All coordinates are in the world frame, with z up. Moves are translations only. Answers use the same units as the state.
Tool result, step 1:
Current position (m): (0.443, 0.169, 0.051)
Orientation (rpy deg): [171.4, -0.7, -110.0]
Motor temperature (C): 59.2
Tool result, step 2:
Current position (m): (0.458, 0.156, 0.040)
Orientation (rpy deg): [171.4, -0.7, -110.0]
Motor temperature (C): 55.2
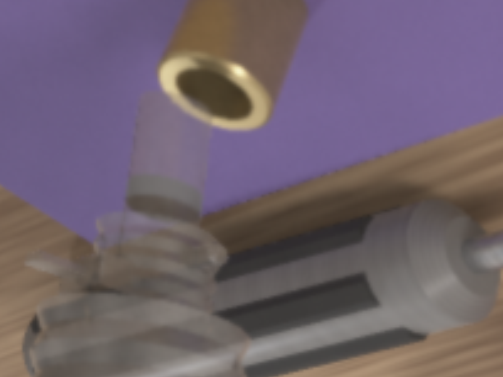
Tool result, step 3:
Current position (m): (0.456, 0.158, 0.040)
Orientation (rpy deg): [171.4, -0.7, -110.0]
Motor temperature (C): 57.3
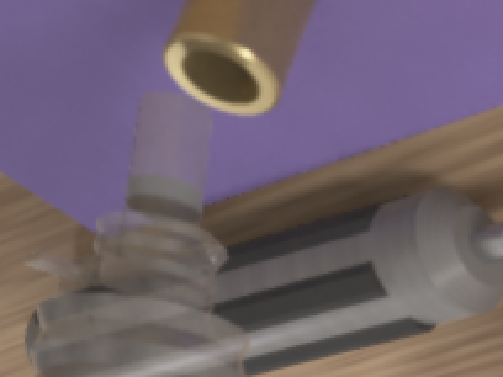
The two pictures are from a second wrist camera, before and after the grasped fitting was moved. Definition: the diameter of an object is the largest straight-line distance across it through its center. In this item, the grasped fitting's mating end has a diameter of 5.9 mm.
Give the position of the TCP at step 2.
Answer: (0.458, 0.156, 0.040)
